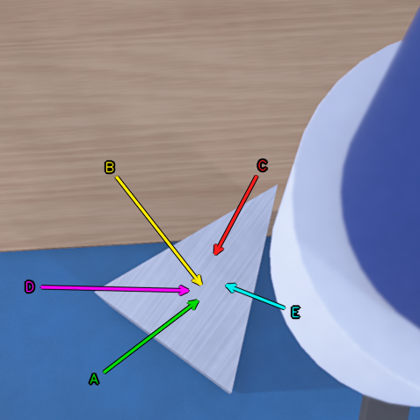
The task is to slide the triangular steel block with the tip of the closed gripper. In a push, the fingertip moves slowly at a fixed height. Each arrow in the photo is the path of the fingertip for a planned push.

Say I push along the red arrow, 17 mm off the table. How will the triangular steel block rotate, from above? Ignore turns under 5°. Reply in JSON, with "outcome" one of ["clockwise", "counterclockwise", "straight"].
{"outcome": "clockwise"}
